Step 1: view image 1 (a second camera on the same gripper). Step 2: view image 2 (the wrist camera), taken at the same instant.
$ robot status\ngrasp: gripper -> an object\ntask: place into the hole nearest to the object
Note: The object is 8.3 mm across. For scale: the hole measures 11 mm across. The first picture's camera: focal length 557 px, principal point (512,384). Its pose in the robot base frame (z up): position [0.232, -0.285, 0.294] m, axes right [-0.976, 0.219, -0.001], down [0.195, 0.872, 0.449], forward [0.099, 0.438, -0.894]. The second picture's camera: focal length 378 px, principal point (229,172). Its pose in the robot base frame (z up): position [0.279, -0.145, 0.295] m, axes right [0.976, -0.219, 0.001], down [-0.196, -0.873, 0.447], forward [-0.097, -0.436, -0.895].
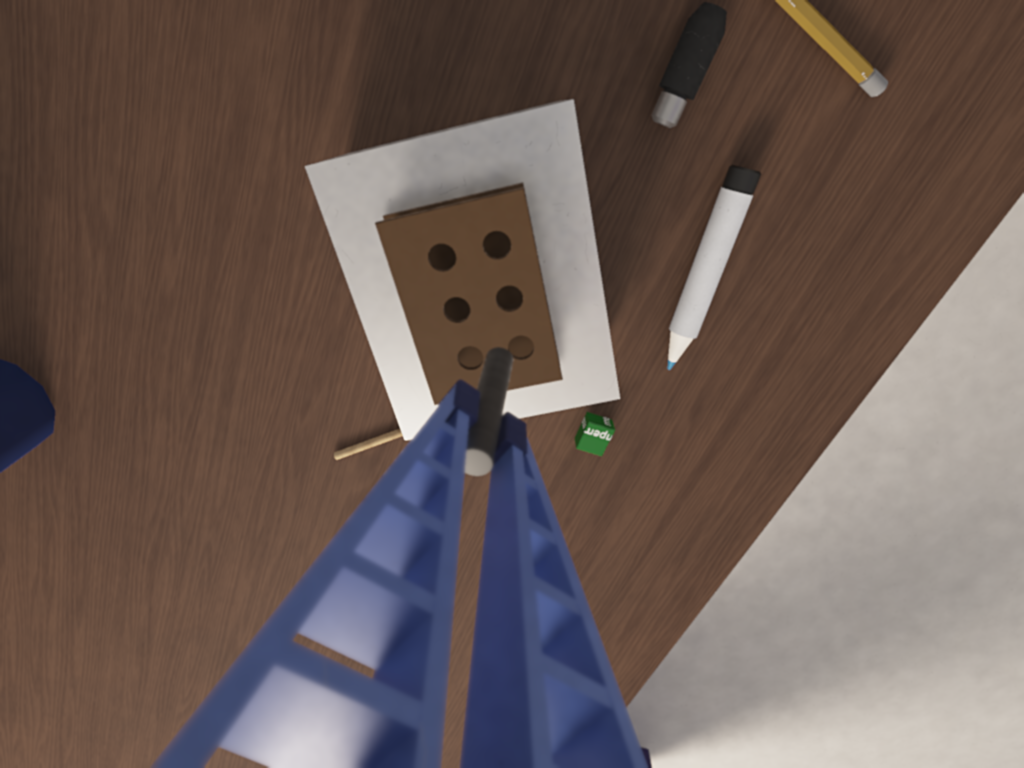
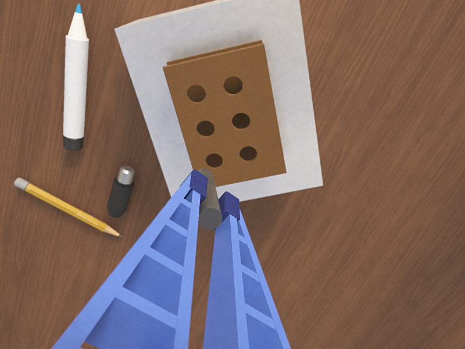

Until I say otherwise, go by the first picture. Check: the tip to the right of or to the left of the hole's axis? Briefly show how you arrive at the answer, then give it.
Tip at (499,359), hole at (509,298)
Gap along the axis ≈ 60.5 mm
Pushed straight in, it lands at (502,296)
Its miss has a component of 6.8 px left
Scale that way ≈ 2.51 px/mm
Offset = 6.8 / 2.51 = 2.7 mm
=> Left
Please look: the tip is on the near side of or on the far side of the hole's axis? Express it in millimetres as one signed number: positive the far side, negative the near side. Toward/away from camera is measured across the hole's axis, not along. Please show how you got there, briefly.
The first picture: tip at (499,359), hole at (509,298)
The second picture: tip at (204,176), hole at (205,129)
Let g be the gap along the axis, d the offset away from the first picture's camera, and s the offset to the right in the first picture
s ≈ -2.7 mm
In the first picture it looks 17.9 mm out along the axis: 0.31 g + 0.95 d + 0.02 s = 17.9
In the second picture it looks 21.3 mm out along the axis: 0.35 g - 0.93 d + 0.13 s = 21.3
Solving: g = 60.0 mm, d = -0.7 mm
=> -0.7
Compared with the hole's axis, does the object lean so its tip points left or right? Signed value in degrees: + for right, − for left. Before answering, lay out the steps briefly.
Tip at (499,359)
30 mm back along its center line: (484,421)
If it were straight, that would be at (497,407)
The difference has a component of 12.2 px left
At about 3.93 px/mm, that's 12.2 / 3.93 = 3.1 mm
Its tail end leans asin(3.1 / 30) = 6° that way, so its tip points right
=> 6
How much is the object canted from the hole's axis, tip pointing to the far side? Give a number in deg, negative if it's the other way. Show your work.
If it were straight, the object would be seen about 24° from end-on
It's seen about 33° from end-on
Its tail end leans 33 - 24 = 9° to the far side, so its tip points to the near side
=> -9
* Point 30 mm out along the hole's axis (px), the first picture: (509,325)
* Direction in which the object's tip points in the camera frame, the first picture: [0.11, -0.57, 0.81]
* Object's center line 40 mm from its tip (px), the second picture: (209,212)
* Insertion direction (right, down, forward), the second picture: [0.00, -0.45, 0.89]
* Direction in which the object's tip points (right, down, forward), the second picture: [-0.11, -0.31, 0.95]
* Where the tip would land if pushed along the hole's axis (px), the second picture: (210,130)
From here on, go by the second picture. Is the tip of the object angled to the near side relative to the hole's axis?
No
